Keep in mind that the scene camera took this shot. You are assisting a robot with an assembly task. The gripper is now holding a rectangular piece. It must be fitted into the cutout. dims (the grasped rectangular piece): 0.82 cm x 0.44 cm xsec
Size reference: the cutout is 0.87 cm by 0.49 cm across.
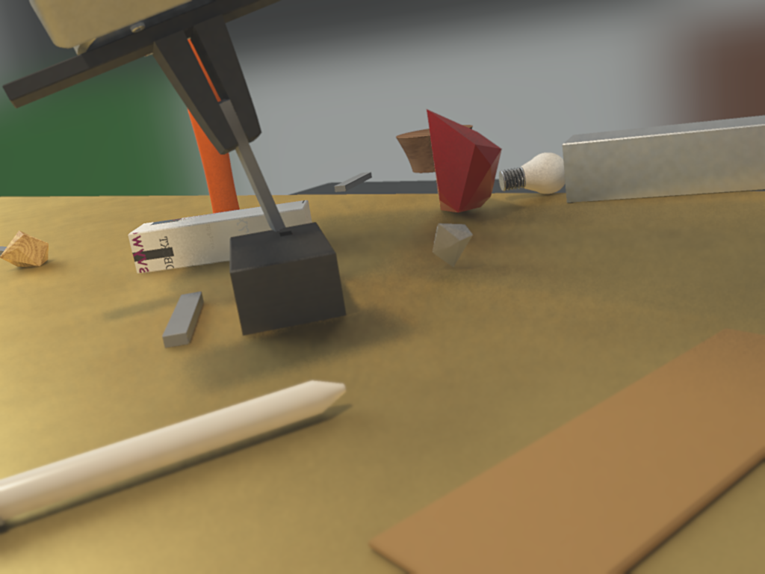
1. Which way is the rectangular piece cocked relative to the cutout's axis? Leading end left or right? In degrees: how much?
13° right
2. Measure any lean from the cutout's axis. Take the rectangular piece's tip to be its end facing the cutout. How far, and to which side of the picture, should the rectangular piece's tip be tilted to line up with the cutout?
13° to the left
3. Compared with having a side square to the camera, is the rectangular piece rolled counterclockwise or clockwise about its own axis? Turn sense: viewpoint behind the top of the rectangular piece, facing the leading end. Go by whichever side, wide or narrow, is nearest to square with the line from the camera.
counterclockwise
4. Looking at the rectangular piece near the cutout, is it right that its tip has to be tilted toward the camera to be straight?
Yes
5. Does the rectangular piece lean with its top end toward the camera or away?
toward
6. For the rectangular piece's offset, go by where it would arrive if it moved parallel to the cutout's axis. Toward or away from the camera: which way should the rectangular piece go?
Toward the camera
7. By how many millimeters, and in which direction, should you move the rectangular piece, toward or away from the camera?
3.9 mm toward the camera
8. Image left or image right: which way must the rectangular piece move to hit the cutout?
Image right
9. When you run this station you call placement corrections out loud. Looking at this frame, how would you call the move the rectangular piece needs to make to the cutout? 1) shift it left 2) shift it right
2
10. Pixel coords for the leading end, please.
(278, 228)
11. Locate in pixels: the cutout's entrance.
(285, 233)
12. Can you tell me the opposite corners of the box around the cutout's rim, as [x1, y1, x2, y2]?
[279, 230, 292, 236]
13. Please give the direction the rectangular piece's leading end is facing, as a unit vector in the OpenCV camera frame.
[0.34, 0.86, 0.39]
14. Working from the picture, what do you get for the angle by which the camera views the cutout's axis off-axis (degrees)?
79
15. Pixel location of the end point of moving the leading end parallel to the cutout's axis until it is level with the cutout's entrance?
(279, 232)
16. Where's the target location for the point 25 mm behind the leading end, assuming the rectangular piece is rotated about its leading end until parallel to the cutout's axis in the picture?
(266, 166)
